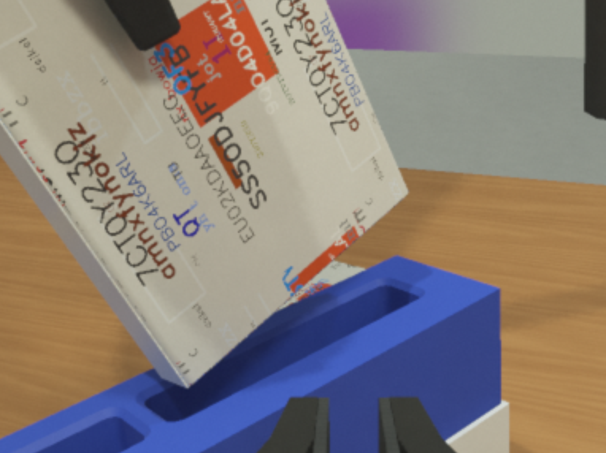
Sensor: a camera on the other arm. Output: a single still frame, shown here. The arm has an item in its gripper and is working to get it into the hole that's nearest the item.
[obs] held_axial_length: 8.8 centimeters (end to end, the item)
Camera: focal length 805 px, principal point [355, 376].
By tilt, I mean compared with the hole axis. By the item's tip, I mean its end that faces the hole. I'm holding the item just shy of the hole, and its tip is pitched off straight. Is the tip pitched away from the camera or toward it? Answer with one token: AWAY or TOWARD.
AWAY
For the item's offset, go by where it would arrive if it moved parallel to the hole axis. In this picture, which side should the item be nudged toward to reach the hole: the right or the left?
It should be nudged toward the left.
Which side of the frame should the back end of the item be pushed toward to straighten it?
Right
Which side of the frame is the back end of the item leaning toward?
Left
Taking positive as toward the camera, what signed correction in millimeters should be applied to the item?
+1.4 mm
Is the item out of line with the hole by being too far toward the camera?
No
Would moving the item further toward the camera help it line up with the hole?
Yes
